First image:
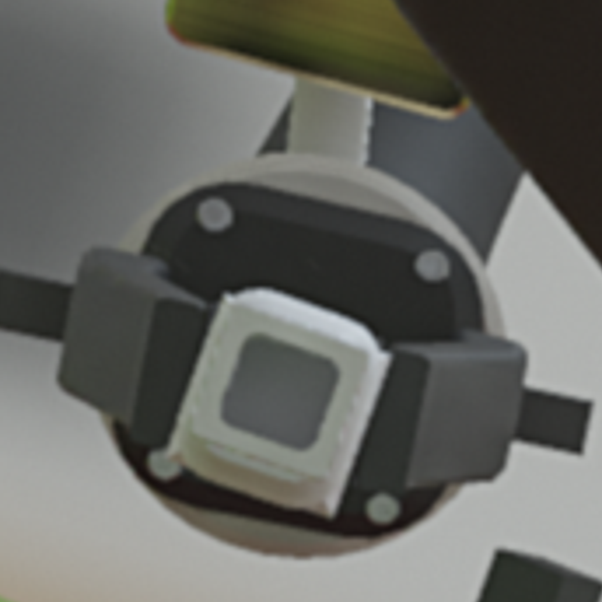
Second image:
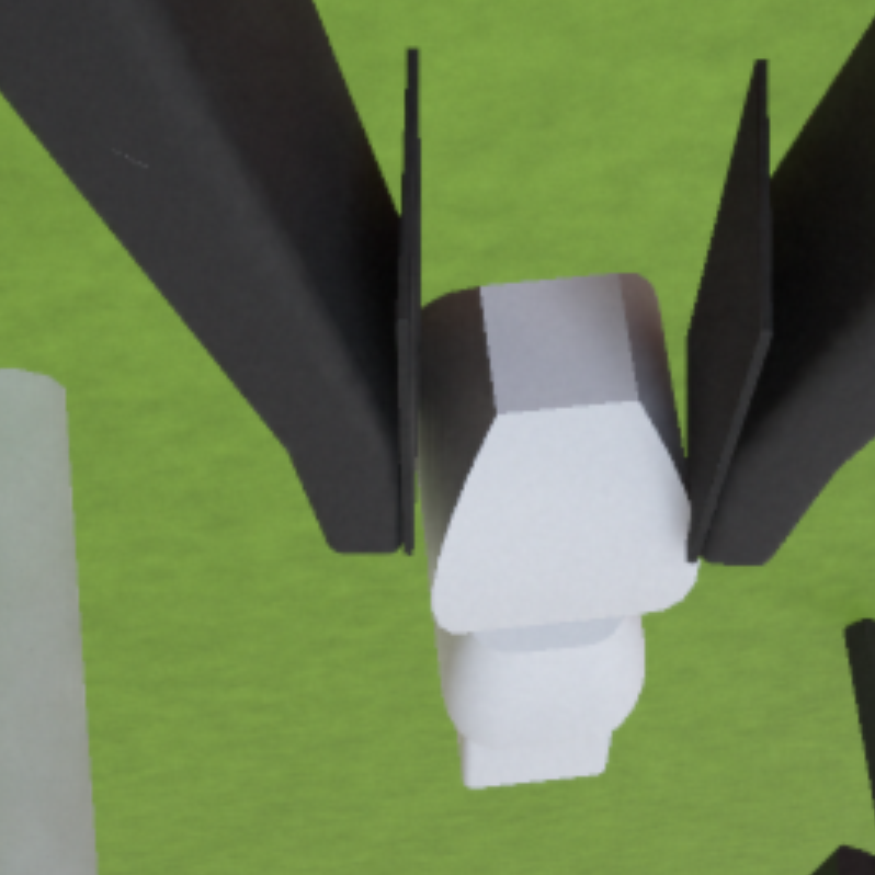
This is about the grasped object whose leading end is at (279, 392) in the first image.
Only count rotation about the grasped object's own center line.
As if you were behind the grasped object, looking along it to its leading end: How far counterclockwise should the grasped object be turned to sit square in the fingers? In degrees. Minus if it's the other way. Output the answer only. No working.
-8
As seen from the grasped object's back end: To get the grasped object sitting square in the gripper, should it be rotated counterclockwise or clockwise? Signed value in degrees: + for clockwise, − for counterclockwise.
8
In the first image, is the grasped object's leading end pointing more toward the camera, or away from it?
toward
